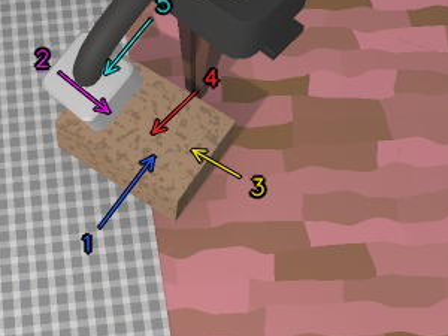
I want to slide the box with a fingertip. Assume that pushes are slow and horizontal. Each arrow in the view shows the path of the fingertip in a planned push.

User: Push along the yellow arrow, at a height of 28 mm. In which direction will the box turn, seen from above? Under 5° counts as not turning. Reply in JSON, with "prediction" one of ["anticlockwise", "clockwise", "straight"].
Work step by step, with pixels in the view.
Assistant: The push goes from (239, 176) to (192, 150).
In the view, it goes mostly left.
The center of mass is at (144, 133). Projected to the push's height, it's at (145, 124).
The push's line passes through the center of mass.
Pushing left, through the center of mass, slides it with almost no turn.
Answer: {"prediction": "straight"}
